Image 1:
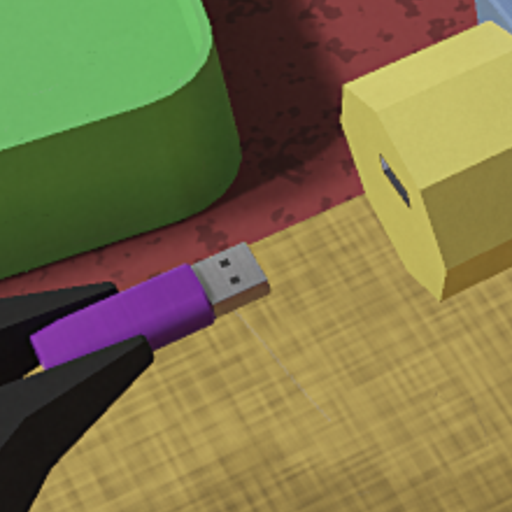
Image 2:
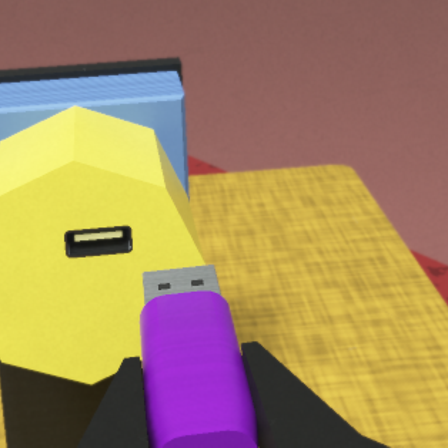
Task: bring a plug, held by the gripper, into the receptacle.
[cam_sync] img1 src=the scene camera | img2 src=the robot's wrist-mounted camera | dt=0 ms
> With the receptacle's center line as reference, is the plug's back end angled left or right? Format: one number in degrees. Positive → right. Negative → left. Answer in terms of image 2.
-1

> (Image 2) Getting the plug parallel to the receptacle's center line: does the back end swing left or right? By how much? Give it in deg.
1 degree right

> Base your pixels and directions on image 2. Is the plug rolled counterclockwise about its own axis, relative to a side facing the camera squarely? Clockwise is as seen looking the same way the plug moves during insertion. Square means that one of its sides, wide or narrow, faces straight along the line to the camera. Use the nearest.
no

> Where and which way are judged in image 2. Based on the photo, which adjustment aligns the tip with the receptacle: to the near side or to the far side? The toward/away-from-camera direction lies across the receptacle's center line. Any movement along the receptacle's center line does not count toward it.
far side

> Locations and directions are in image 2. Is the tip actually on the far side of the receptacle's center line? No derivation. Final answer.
no

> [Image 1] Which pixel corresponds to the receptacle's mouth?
(395, 181)

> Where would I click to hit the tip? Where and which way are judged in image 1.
(258, 267)

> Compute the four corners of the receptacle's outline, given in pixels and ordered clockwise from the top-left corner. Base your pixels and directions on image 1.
(380, 155), (407, 192), (410, 208), (383, 171)

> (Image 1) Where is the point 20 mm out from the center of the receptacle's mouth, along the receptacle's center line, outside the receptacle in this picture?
(308, 222)

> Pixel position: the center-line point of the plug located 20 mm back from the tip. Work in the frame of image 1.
(163, 310)

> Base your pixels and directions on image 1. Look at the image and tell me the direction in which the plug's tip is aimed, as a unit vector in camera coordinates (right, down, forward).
[0.85, -0.37, 0.37]

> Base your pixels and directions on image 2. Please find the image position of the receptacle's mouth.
(98, 241)

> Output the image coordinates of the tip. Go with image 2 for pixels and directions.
(179, 279)

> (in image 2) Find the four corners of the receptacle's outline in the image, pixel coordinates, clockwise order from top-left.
(66, 233), (128, 227), (130, 250), (68, 256)

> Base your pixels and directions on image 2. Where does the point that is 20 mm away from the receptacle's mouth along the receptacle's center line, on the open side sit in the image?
(100, 291)

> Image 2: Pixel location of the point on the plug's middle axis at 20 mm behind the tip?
(189, 347)

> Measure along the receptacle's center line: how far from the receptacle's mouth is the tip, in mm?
35 mm

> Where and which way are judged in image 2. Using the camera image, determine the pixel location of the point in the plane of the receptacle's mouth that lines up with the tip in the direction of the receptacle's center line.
(162, 194)

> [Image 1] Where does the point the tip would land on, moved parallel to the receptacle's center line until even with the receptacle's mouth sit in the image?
(418, 192)
